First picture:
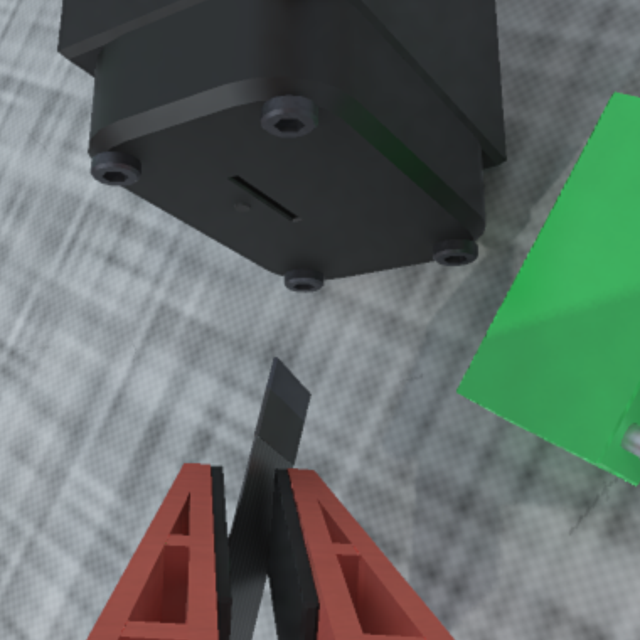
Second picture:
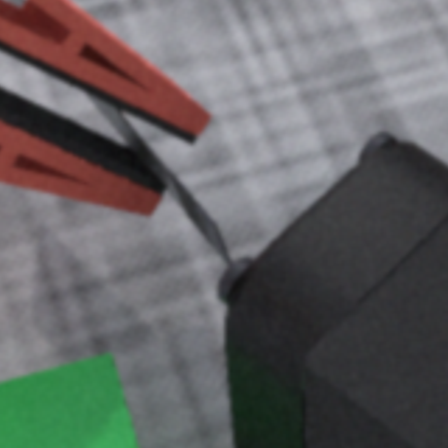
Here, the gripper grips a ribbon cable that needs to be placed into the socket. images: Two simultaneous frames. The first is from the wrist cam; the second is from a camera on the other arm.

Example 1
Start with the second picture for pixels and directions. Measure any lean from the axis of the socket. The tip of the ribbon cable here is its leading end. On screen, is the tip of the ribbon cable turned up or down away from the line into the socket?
down

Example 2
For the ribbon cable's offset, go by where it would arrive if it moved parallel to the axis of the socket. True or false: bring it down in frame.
False

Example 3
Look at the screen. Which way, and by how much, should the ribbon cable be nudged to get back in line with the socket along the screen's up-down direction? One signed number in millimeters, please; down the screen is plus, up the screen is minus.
-2.9 mm

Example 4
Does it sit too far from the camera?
Yes.

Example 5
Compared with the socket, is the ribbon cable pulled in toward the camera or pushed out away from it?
Pushed out
